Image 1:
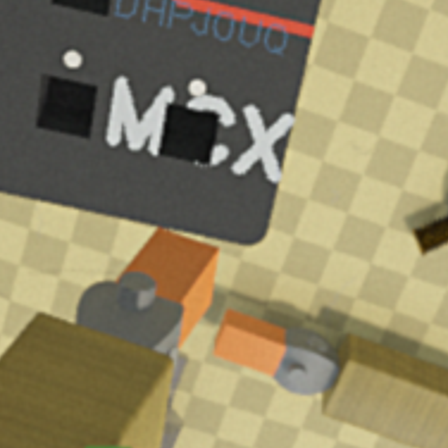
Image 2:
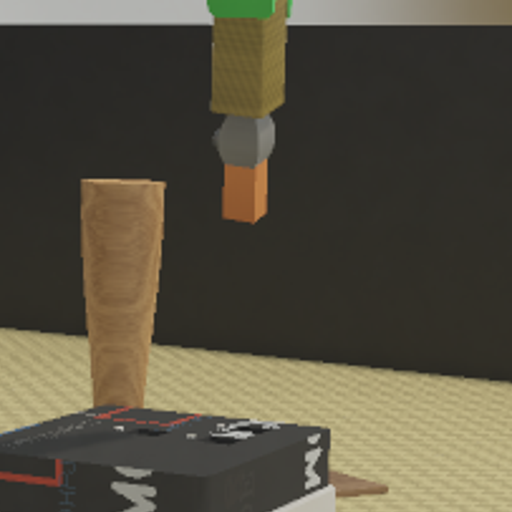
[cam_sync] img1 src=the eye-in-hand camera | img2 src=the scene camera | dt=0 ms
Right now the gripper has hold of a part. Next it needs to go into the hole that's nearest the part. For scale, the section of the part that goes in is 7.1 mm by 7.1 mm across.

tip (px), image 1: (185, 264)
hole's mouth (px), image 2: (249, 429)
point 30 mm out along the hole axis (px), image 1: (171, 226)
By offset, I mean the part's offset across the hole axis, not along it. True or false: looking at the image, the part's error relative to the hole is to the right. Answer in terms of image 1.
True
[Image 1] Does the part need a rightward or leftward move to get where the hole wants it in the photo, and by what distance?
Leftward, 2.2 mm
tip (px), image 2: (244, 215)
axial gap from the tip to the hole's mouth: 0.0454 m
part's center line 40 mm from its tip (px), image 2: (249, 37)
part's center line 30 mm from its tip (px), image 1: (76, 412)
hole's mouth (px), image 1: (188, 134)
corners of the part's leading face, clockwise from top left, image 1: (158, 225), (221, 246), (211, 302), (150, 281)
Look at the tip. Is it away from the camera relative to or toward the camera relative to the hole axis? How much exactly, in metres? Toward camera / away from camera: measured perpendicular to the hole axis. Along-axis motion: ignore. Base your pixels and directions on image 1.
toward, 0.0030 m
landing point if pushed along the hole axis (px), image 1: (208, 116)
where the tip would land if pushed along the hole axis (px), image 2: (240, 427)
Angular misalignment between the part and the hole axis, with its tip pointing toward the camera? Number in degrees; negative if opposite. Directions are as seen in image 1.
6
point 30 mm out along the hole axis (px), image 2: (252, 289)
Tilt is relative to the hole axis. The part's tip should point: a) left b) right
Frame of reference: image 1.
a
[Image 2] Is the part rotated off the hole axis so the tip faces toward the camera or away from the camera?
away
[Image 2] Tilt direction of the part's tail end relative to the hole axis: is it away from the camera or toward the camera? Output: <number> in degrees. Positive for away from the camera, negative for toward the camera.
-16
